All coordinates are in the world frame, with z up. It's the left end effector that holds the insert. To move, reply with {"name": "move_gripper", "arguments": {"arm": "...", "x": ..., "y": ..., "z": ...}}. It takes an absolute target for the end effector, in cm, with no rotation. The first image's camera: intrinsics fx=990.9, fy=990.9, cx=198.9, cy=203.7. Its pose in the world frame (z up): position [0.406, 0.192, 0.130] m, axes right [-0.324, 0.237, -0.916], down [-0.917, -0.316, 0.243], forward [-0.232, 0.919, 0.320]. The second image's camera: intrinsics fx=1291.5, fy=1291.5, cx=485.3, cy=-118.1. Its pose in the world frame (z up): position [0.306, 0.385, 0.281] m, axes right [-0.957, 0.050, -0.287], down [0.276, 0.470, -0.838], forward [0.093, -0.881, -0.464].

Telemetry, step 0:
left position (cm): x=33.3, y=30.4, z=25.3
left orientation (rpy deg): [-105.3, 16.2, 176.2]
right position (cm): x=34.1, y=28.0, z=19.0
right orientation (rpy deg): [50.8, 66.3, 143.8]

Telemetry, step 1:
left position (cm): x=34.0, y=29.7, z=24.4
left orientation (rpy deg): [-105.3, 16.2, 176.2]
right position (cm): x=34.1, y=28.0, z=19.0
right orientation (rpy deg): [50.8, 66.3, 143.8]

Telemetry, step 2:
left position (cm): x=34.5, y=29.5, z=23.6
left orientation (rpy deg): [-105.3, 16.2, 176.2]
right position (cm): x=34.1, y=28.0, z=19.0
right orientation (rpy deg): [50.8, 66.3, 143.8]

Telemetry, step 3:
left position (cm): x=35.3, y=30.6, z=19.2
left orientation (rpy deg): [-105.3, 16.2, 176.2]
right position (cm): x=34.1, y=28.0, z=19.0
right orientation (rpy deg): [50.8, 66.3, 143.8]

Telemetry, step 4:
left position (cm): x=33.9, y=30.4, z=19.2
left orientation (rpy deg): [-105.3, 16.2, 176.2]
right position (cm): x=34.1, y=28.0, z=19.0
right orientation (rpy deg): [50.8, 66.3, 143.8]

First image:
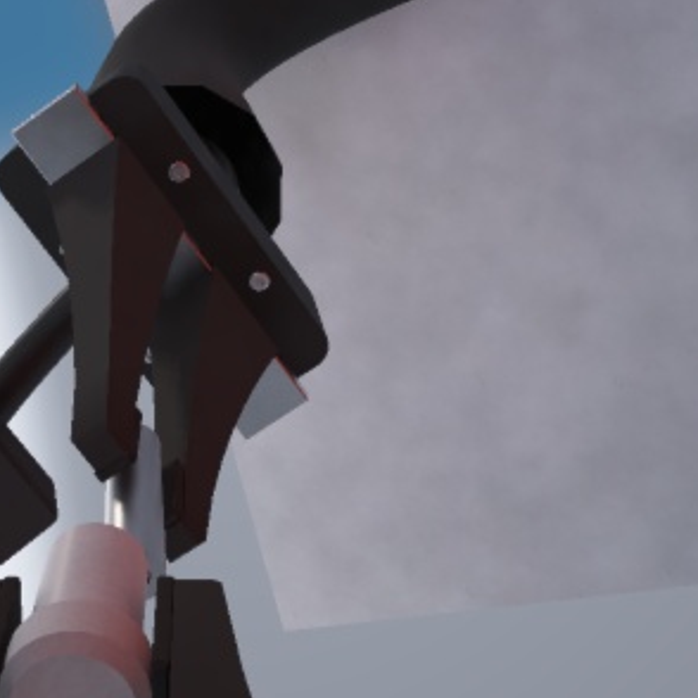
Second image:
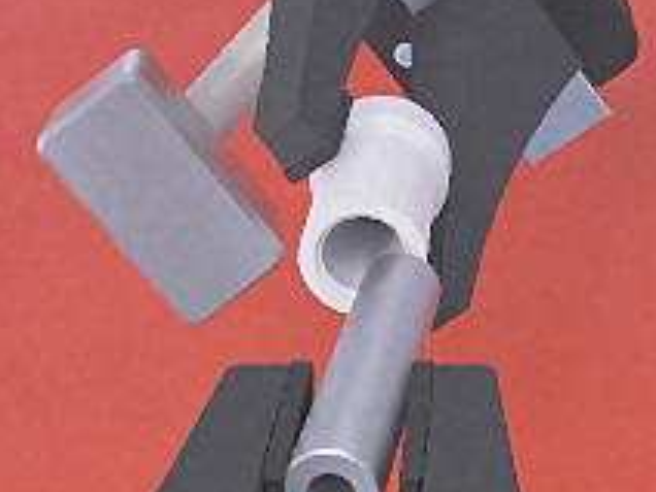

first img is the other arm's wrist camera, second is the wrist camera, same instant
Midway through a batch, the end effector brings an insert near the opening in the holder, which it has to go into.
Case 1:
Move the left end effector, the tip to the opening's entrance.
{"name": "move_gripper", "arguments": {"arm": "left", "x": 34.2, "y": 30.2, "z": 19.6}}

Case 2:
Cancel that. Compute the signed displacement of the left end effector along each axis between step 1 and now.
x=-0.1, y=0.7, z=-5.2

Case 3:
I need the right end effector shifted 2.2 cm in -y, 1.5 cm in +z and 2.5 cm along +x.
{"name": "move_gripper", "arguments": {"arm": "right", "x": 36.6, "y": 25.8, "z": 20.5}}
